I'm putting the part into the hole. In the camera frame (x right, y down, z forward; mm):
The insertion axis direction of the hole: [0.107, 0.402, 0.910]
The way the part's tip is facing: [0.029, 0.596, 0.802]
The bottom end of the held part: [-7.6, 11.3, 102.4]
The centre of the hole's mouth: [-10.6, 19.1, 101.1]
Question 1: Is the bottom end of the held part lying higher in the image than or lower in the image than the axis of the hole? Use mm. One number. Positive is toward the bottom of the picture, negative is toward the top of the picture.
-7.7

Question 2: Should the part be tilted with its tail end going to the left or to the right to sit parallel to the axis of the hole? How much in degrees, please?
Left, 4.3°

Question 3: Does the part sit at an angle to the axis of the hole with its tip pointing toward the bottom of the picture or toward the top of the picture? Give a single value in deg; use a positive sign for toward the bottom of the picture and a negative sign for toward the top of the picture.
12.8

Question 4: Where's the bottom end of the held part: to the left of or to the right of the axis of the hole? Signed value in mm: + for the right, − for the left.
3.2
